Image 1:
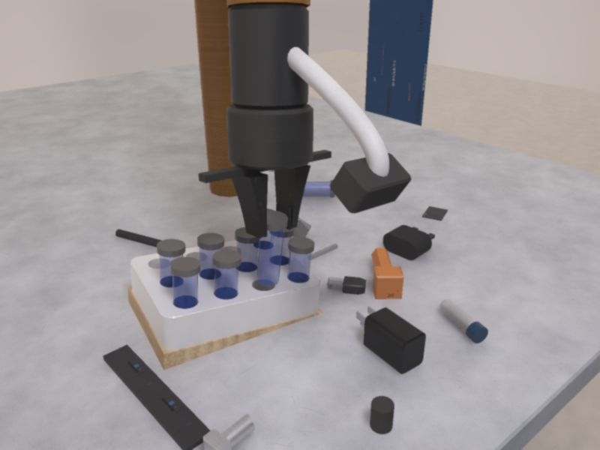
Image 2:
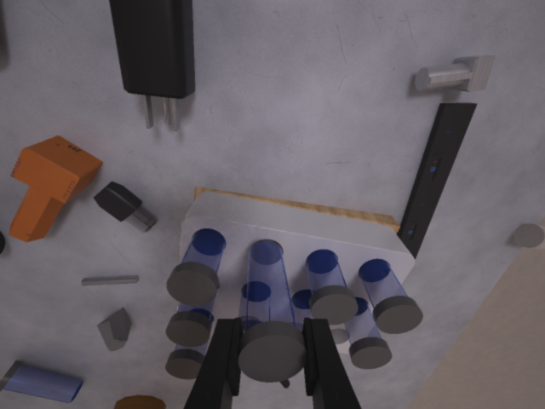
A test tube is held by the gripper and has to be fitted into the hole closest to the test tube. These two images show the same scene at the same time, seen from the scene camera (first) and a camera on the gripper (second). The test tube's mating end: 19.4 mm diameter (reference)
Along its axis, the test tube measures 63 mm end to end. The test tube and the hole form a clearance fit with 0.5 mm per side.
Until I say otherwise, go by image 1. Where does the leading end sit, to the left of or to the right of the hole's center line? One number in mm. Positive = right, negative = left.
3.3
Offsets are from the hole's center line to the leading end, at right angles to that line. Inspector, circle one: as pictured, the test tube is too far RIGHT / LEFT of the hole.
Right
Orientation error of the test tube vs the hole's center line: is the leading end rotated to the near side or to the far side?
Far side
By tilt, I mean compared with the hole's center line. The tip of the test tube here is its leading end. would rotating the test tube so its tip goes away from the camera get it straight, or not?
no
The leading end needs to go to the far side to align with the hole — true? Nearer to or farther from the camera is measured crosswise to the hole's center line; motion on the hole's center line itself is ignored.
Yes
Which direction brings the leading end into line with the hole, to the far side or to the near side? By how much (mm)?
2.9 mm to the far side
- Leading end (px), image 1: [267, 280]
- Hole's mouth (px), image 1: [263, 285]
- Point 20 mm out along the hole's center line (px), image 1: [264, 264]
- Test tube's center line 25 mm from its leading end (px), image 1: [269, 256]
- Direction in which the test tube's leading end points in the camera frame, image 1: [-0.11, 0.85, 0.52]
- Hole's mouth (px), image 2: [266, 252]
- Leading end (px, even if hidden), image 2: [265, 254]
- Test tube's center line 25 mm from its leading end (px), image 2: [267, 283]
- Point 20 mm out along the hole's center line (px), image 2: [266, 276]
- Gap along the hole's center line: 6.8 mm
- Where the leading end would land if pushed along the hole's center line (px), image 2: [265, 246]
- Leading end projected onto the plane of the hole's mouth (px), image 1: [267, 286]
